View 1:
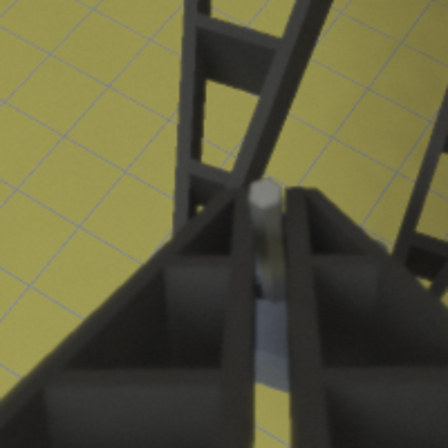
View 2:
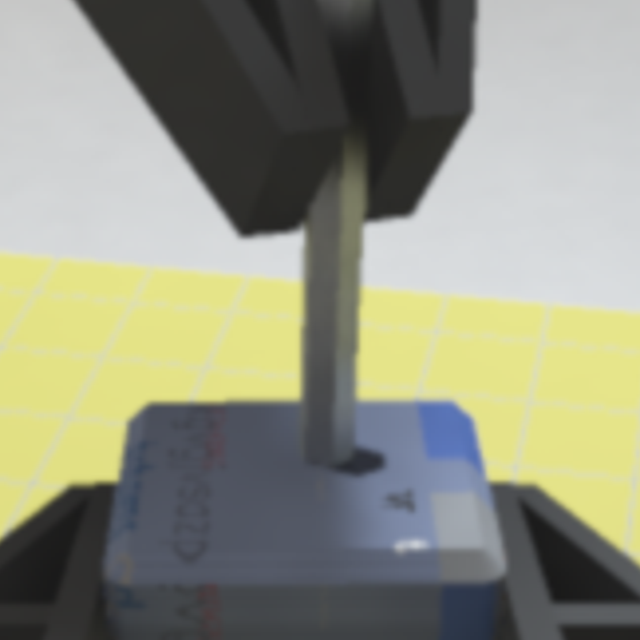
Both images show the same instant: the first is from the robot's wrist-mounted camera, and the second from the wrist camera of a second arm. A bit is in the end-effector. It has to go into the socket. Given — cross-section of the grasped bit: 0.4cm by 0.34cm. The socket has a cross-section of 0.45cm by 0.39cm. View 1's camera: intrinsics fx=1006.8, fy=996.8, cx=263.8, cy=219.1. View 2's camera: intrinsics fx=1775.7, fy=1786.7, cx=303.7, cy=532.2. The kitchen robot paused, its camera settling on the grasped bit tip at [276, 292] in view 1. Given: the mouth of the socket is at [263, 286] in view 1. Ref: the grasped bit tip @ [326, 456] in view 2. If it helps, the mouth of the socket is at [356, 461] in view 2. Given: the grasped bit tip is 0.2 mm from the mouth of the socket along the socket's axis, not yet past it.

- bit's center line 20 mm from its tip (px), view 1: [271, 249]
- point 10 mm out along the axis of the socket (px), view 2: [358, 323]
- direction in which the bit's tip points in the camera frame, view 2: [-0.02, 0.88, 0.48]
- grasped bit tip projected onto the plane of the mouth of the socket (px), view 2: [325, 459]
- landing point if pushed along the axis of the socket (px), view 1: [276, 292]

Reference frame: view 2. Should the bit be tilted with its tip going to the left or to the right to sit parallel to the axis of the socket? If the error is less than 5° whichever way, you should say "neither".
neither

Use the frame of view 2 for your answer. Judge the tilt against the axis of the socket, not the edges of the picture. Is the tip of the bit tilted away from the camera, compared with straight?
No

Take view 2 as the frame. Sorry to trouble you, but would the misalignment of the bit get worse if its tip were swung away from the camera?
No

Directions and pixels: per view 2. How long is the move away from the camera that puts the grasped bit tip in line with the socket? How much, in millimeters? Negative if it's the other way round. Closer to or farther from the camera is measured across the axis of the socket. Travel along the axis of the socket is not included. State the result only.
-0.2

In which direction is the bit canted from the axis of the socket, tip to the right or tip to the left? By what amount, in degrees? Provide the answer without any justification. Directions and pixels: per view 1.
2° right

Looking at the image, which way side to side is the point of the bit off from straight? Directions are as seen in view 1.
Right
